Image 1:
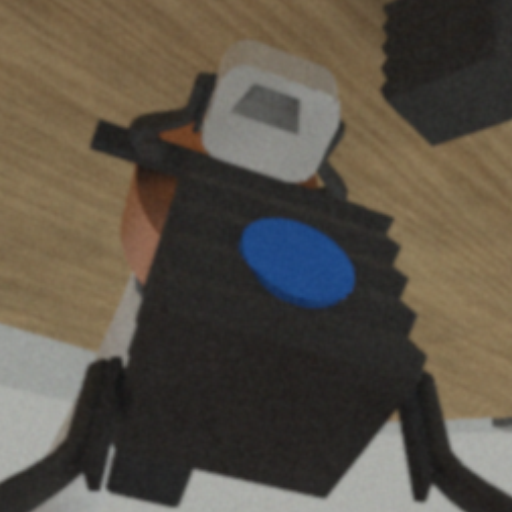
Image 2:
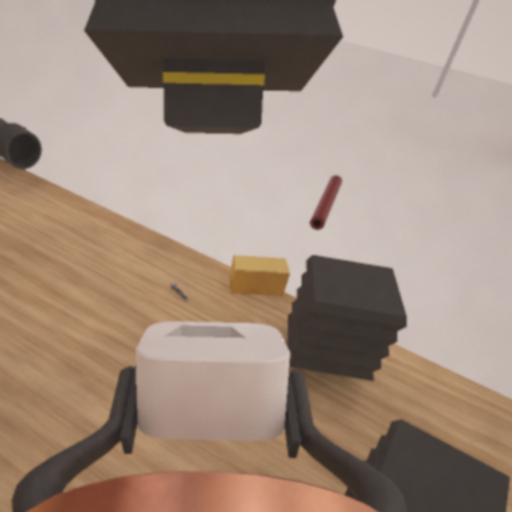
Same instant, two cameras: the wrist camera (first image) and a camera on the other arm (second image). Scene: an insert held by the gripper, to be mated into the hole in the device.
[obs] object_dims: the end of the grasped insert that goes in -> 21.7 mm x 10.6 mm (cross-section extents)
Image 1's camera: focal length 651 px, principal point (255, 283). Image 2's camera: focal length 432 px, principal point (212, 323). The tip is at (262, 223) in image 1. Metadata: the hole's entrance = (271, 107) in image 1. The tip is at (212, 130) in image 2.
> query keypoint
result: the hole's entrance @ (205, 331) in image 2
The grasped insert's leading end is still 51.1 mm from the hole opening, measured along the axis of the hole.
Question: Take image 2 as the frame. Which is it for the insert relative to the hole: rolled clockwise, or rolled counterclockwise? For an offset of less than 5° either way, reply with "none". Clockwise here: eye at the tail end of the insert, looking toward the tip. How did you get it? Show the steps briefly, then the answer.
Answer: Across its tip, its midline runs from (170, 129) to (255, 131)
Matched to the hole, that would run from (170, 129) to (255, 131)
So it's rolled about 0°
Answer: none
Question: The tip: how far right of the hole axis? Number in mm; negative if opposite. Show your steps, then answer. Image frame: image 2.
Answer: Tip at (212, 130), hole at (205, 331)
Gap along the axis ≈ 51.1 mm
Pushed straight in, it lands at (208, 338)
Its miss has a component of 2.7 px right
Scale that way ≈ 3.66 px/mm
Offset = 2.7 / 3.66 = 0.7 mm
Answer: 0.7
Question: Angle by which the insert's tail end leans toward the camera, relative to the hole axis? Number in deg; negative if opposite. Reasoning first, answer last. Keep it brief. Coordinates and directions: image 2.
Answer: If it were straight, the insert would be seen about 98° from end-on
It's seen about 98° from end-on
Its tail end leans 98 - 98 = 0°
Answer: 0
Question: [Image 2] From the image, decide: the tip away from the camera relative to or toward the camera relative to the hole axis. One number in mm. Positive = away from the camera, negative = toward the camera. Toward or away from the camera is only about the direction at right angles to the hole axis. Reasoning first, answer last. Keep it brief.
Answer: Image 2: tip at (212, 130), hole at (205, 331)
Image 1: tip at (262, 223), hole at (271, 107)
Let g be the gap along the axis, d the offset away from image 2's camera, and s the offset to the right in image 2
s ≈ 0.7 mm
In image 2 it looks 47.0 mm out along the axis: 0.96 g + 0.29 d = 47.0
In image 1 it looks 27.5 mm out along the axis: 0.42 g - 0.86 d + 0.29 s = 27.5
Solving: g = 51.0 mm, d = -6.8 mm
Answer: -6.8
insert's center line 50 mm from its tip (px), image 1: (257, 377)
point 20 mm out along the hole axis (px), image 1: (270, 139)
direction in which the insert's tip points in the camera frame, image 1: [0.03, -0.64, 0.76]
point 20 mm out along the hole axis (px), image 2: (207, 260)
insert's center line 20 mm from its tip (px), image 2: (214, 32)
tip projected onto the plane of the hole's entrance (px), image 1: (265, 127)
